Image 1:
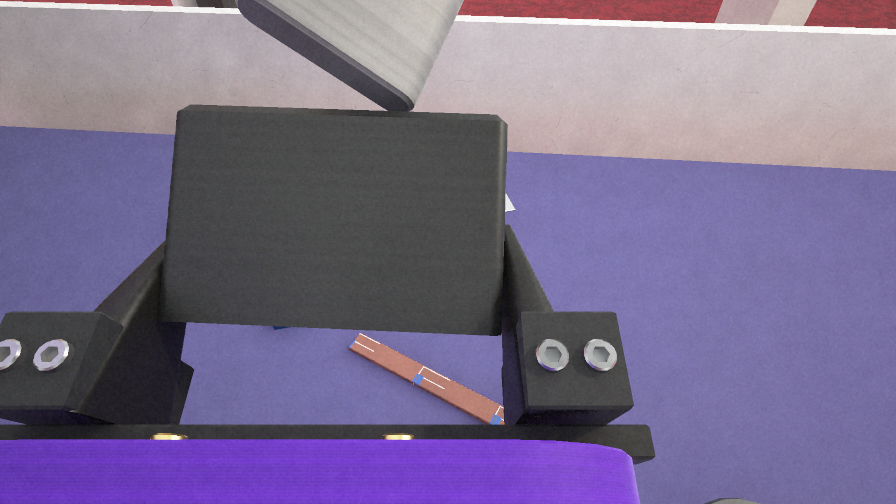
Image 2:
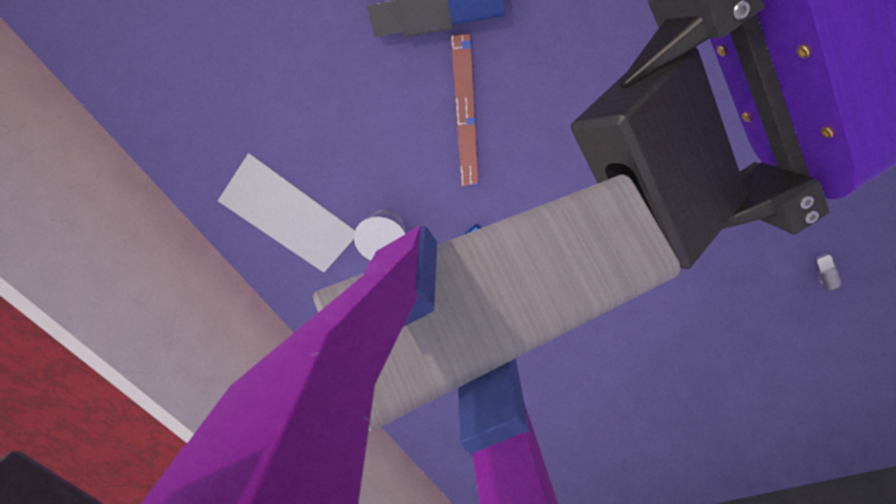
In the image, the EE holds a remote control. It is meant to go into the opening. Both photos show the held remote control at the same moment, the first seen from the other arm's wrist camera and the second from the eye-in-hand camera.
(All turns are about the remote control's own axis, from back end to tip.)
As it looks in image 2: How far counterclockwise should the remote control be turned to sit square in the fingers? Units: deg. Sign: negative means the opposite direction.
-31.2
